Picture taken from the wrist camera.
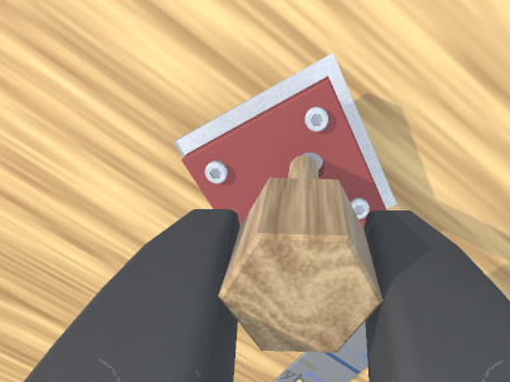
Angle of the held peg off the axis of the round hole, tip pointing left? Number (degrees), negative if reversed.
-0.6
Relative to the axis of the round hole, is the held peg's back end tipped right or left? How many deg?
left, 0.6°
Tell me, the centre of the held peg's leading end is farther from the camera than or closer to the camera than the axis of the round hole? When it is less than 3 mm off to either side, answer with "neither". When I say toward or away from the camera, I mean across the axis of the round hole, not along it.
neither
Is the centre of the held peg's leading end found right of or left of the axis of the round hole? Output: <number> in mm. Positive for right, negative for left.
-1.3
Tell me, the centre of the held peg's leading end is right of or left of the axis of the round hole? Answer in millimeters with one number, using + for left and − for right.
1.3
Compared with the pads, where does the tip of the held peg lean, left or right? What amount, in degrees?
right, 0.5°
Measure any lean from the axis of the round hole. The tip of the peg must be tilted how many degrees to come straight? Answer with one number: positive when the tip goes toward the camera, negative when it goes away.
-2.5°
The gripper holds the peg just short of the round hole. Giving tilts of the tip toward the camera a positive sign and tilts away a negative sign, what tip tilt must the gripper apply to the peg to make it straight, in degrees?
-2.5°
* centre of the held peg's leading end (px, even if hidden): [303, 168]
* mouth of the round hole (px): [309, 167]
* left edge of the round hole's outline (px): [295, 167]
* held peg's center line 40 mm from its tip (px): [301, 268]
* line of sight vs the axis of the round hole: 15.7°
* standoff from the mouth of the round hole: 1.6 mm
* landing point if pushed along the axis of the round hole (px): [303, 166]
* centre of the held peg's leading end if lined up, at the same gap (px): [309, 169]
